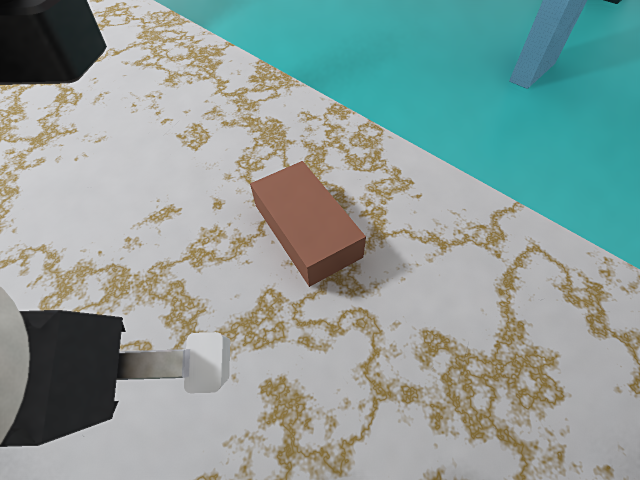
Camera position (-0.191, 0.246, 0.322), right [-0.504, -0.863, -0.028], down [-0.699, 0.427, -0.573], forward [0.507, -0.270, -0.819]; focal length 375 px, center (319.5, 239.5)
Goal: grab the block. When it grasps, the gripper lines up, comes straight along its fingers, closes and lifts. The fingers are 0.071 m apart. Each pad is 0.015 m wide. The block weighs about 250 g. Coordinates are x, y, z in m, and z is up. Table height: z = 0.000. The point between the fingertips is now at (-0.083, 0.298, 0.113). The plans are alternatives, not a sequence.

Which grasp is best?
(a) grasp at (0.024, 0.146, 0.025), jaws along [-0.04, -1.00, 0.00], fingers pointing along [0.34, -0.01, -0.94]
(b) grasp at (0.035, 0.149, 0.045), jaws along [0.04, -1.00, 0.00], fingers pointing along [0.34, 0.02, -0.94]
(a)

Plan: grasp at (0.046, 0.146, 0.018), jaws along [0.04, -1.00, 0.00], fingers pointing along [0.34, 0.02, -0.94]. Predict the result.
It's held firmly, and lifts cleanly.

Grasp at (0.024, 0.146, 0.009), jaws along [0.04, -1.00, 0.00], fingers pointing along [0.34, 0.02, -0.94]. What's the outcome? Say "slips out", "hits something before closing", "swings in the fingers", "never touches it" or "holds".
holds
